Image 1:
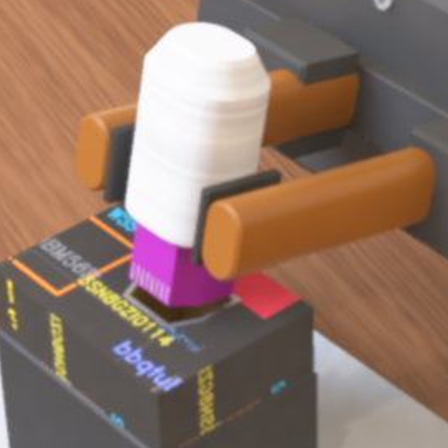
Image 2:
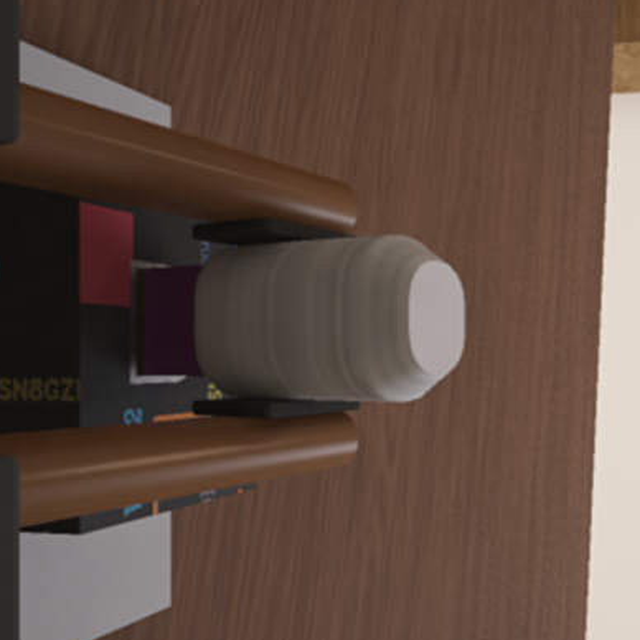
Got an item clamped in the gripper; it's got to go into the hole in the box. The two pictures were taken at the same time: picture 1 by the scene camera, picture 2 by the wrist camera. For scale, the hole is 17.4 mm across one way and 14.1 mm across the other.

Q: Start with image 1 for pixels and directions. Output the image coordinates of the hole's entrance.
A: x=176, y=294

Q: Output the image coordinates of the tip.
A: x=176, y=284

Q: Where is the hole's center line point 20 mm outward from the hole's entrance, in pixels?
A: x=172, y=210

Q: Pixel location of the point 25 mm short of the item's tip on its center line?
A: x=193, y=169

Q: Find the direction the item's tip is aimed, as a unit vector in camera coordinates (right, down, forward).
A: [-0.13, 0.86, 0.50]

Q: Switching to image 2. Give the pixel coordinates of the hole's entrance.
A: x=170, y=324

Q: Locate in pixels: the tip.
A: x=184, y=323

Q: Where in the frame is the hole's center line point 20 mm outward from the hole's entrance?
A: x=279, y=323

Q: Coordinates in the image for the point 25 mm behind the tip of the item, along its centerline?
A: x=298, y=321

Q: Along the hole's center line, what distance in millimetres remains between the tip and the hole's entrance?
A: 2.5 mm

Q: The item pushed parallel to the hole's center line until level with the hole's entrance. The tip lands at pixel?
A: x=170, y=323

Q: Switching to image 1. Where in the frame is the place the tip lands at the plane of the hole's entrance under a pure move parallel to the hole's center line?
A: x=176, y=294

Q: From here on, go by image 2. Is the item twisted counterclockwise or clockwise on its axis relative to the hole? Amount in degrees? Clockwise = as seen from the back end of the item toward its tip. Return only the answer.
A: 0°

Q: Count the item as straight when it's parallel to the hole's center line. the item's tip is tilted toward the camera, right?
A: no

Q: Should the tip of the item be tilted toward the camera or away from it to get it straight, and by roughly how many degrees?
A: Toward the camera, 12°

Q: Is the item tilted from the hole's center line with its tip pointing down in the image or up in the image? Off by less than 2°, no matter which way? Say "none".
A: none

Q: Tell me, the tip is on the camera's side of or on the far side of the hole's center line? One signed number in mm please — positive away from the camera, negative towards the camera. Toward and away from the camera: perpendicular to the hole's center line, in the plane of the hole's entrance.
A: 0.1

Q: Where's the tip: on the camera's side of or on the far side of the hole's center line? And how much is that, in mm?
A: 0.1 mm to the far side
